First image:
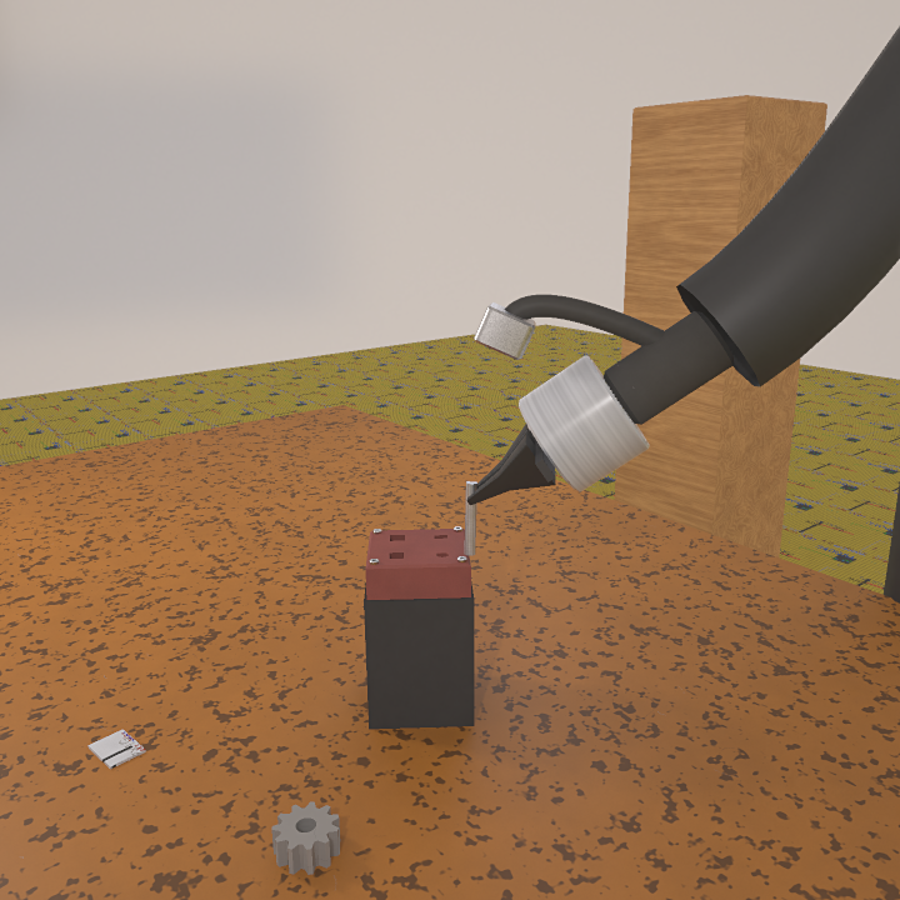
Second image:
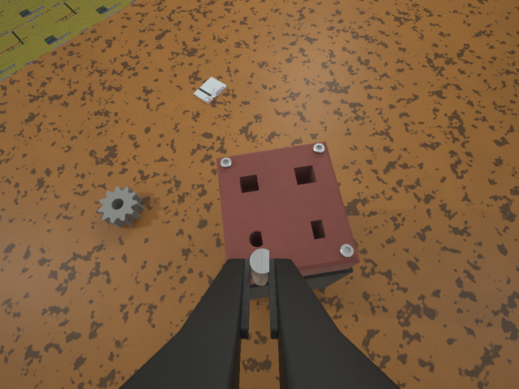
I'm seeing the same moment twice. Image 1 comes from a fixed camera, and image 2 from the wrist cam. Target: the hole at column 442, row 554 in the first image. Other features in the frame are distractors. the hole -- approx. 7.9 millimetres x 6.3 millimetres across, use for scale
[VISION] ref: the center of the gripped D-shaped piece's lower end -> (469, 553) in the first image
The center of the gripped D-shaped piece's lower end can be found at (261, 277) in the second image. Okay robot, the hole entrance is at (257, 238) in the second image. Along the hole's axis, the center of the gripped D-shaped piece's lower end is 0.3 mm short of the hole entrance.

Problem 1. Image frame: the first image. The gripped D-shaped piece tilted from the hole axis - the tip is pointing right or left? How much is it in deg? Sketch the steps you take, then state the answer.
Tip at (469, 553)
30 mm back along its center line: (471, 510)
If it were straight, that would be at (469, 511)
The difference has a component of 1.3 px right
At about 1.53 px/mm, that's 1.3 / 1.53 = 0.8 mm
Its tail end leans asin(0.8 / 30) = 2° that way, so its tip points left
Final answer: left, 2°
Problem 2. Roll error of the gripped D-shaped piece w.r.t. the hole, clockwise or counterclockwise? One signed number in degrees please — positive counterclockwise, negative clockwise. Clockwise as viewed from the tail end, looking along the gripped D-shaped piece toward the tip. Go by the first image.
-8
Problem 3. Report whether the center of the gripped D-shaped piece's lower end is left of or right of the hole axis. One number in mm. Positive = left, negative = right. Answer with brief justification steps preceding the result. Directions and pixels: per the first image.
Tip at (469, 553), hole at (442, 554)
Gap along the axis ≈ 0.3 mm
Pushed straight in, it lands at (469, 554)
Its miss has a component of 27.6 px right
Scale that way ≈ 1.51 px/mm
Offset = 27.6 / 1.51 = 18.3 mm
Final answer: -18.3
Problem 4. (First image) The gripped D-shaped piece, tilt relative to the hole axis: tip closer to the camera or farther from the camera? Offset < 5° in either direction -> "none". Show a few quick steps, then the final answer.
If it were straight, the gripped D-shaped piece would be seen about 66° from end-on
It's seen about 69° from end-on
Its tail end leans 69 - 66 = 3° farther from the camera, so its tip points closer to the camera
Final answer: none
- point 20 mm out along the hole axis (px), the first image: (441, 526)
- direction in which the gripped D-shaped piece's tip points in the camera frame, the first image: [-0.02, 0.97, 0.23]
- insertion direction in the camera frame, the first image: [0.01, 0.96, 0.28]
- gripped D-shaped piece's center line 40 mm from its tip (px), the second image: (261, 265)
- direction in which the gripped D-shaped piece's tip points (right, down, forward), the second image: [0.00, 0.37, 0.93]
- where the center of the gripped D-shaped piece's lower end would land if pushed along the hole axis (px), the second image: (261, 277)
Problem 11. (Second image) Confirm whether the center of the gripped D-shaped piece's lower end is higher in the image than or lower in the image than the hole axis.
lower
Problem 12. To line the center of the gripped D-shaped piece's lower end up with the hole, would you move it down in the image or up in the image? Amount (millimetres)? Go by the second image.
up, 18.1 mm
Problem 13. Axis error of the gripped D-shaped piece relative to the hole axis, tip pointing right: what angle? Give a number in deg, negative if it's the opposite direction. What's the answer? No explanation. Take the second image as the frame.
-3
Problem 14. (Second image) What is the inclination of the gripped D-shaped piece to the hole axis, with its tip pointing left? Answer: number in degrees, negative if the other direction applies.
3
